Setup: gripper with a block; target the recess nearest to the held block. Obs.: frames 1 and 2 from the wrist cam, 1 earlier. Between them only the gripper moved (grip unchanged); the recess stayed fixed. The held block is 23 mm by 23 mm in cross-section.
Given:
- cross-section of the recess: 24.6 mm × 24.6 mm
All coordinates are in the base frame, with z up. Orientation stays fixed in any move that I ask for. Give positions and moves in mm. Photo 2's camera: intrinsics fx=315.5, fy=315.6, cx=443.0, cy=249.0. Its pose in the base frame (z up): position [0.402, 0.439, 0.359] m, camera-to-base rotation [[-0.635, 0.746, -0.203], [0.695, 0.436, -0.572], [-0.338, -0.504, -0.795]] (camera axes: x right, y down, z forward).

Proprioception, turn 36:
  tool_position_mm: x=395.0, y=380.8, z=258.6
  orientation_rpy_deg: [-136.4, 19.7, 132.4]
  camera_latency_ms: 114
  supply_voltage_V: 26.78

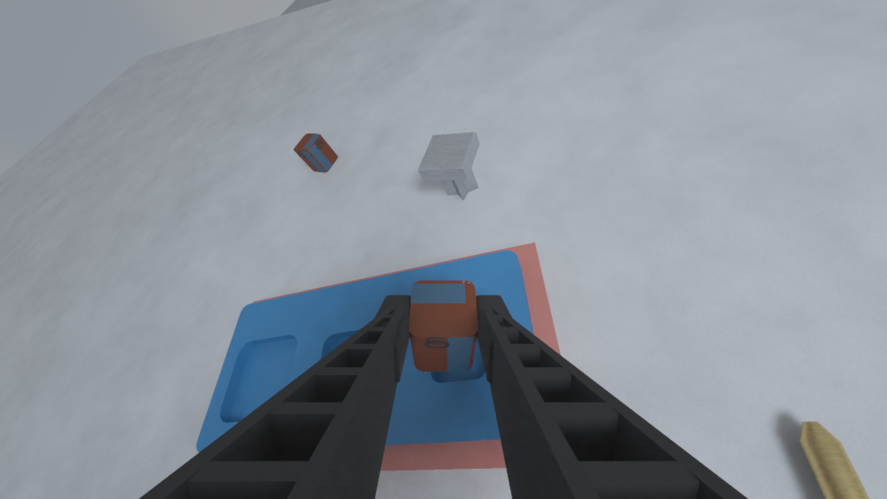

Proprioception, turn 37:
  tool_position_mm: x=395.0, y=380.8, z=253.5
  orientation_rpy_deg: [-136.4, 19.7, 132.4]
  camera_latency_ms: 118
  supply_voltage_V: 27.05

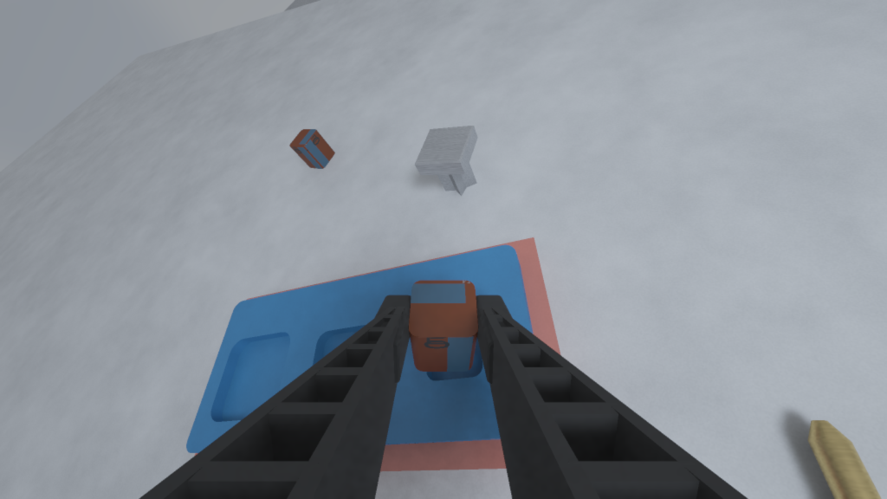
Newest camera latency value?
118 ms
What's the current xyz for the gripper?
x=395.0, y=380.8, z=253.5
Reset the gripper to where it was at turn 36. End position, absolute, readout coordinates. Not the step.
x=395.0, y=380.8, z=258.6
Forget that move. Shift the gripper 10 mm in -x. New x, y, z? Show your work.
Now at x=395.0, y=380.8, z=253.5
Move by x=-10.0, y=0.0, z=0.0
x: 395.0 - 10.0 = 385.0
y: 380.8 + 0.0 = 380.8
z: 253.5 + 0.0 = 253.5
So: x=385.0, y=380.8, z=253.5
